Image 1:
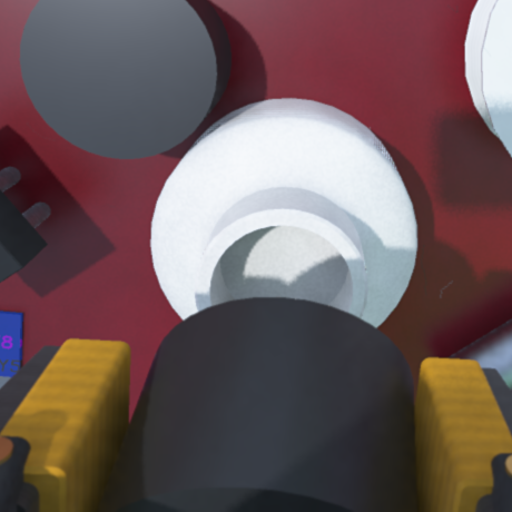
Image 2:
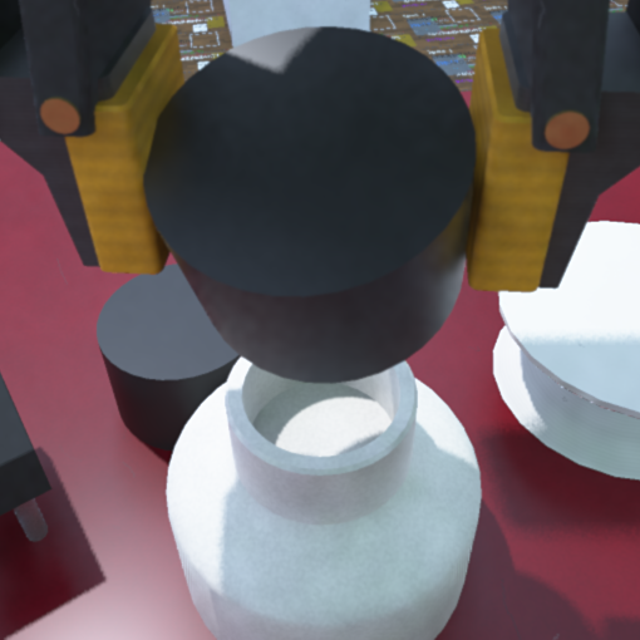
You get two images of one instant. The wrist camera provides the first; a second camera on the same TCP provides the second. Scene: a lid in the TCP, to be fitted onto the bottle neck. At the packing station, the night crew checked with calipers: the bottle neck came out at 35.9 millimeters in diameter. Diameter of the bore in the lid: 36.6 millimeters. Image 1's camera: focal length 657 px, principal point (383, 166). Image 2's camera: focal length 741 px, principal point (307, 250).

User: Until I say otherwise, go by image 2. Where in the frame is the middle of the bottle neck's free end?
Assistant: (320, 388)
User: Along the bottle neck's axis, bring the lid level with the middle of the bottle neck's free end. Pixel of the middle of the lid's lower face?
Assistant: (330, 392)
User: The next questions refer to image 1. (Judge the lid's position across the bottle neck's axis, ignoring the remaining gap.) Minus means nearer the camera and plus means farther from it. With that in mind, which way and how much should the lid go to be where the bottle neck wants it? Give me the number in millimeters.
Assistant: -0.7 mm
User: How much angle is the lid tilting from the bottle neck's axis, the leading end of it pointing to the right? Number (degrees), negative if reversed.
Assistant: 4
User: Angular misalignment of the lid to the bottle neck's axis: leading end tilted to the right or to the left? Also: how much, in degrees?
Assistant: 4 deg right
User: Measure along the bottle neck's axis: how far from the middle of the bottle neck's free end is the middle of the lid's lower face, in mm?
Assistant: 32.7 mm
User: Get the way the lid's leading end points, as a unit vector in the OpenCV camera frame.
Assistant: [0.01, -0.57, 0.82]
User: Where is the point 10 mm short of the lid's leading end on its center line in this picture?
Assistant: (275, 444)
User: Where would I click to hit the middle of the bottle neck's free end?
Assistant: (282, 292)
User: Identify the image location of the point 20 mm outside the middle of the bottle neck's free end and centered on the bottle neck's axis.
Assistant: (277, 341)
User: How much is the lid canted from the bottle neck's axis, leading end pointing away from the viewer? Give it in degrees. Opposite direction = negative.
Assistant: -20
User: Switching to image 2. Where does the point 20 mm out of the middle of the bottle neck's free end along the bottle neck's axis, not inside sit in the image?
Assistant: (319, 311)
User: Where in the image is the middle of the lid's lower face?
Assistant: (329, 257)
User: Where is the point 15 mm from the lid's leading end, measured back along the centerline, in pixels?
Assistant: (317, 204)
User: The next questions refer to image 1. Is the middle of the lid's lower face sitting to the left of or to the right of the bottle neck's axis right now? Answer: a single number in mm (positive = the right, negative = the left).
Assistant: 1.9
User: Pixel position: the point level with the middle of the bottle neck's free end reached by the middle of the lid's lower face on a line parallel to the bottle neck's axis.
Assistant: (291, 295)
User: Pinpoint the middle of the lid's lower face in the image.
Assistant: (284, 386)
